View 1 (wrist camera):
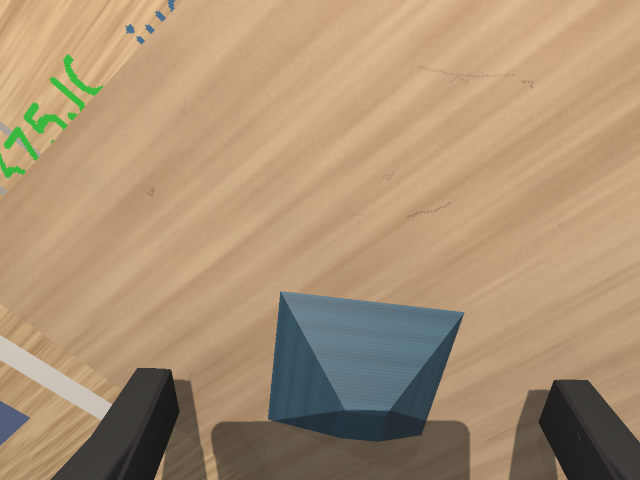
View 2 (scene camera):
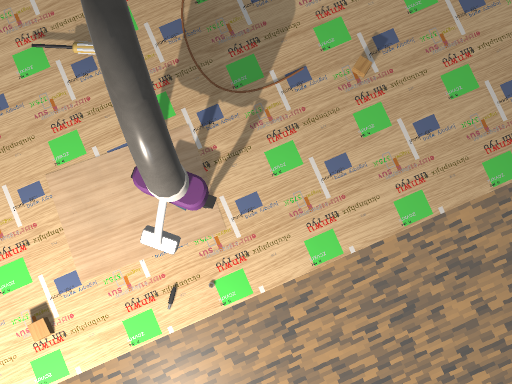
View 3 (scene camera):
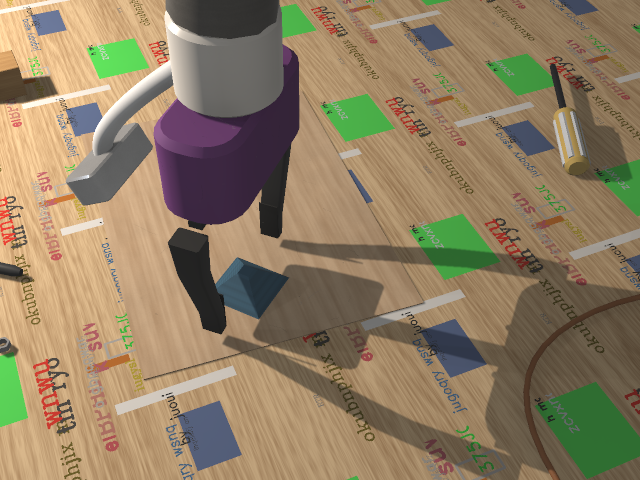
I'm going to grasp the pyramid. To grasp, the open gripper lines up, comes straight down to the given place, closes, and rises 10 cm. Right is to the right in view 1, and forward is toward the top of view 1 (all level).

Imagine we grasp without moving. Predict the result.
It slips out of the fingers as they lift.
